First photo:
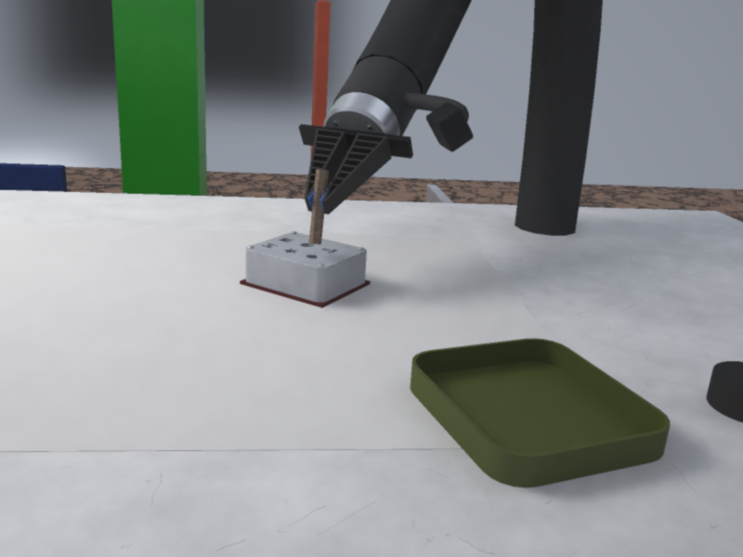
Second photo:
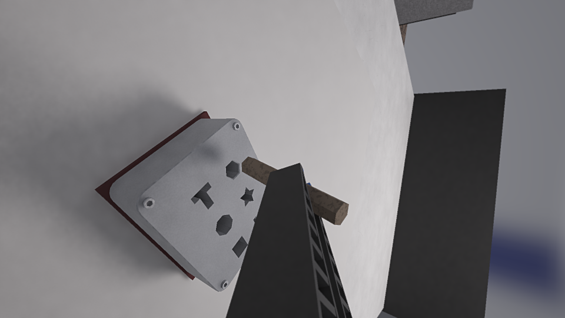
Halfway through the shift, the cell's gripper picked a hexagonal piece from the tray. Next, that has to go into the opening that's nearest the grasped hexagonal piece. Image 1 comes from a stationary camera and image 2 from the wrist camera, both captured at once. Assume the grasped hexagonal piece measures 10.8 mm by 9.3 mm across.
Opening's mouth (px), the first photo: (312, 256)
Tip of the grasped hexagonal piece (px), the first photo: (314, 243)
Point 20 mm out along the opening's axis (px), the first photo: (313, 234)
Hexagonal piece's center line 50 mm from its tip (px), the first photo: (320, 184)
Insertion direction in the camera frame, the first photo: [-0.06, 0.94, 0.33]
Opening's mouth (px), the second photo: (232, 169)
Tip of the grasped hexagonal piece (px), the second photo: (248, 165)
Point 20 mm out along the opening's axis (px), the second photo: (257, 174)
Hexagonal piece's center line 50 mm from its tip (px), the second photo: (317, 201)
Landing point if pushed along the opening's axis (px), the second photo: (233, 162)
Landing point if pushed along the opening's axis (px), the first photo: (314, 258)
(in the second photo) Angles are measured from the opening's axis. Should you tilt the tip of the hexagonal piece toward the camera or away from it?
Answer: toward
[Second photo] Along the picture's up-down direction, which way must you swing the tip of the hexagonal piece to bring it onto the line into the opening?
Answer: Downward
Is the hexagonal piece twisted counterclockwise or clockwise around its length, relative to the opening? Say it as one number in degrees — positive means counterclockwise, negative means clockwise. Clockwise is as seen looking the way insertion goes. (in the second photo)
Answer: 9
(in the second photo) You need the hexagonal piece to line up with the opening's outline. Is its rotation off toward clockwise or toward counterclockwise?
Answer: It's off toward counterclockwise.
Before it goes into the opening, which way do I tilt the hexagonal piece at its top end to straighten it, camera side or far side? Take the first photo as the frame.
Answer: Camera side
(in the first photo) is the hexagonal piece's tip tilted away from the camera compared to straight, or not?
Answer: no
